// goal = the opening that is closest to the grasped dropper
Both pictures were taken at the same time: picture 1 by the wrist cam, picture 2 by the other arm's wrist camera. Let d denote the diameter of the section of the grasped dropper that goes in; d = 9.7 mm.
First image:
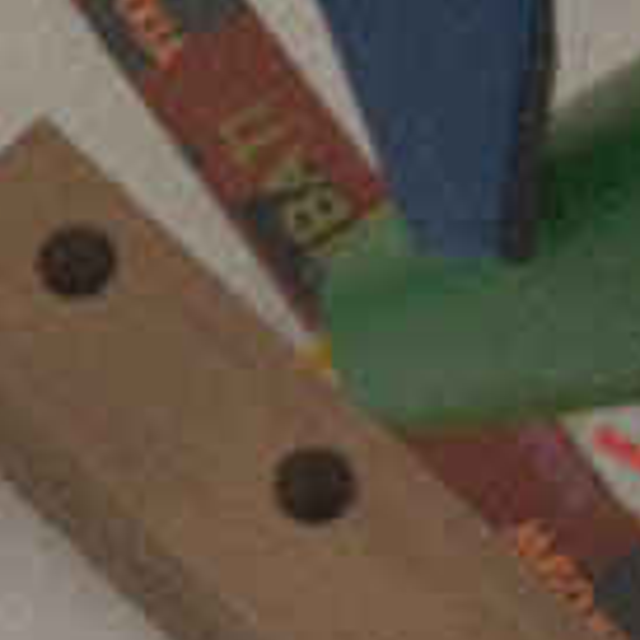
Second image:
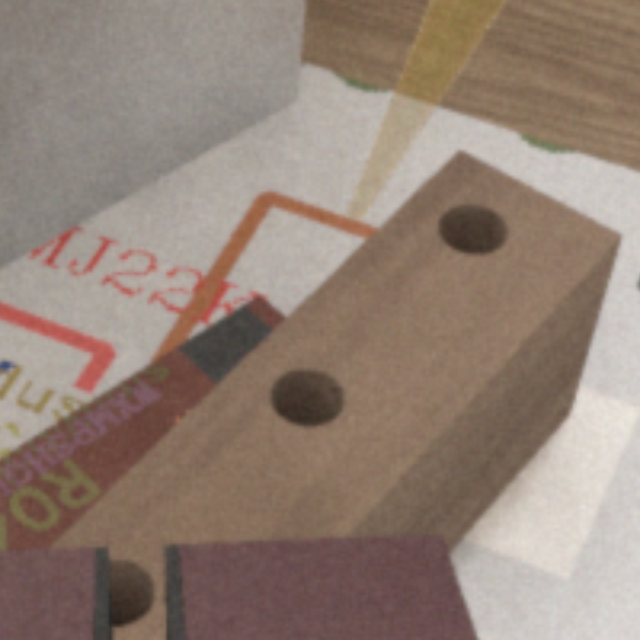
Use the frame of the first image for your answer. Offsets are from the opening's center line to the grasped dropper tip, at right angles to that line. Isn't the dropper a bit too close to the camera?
Yes
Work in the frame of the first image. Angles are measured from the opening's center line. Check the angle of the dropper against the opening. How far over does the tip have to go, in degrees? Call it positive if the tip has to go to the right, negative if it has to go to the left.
+13.4°
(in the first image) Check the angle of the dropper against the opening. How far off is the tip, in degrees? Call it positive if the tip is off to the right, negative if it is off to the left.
-13.4°
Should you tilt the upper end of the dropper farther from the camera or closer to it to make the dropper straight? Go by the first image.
farther
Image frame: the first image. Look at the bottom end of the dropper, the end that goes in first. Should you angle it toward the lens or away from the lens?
toward
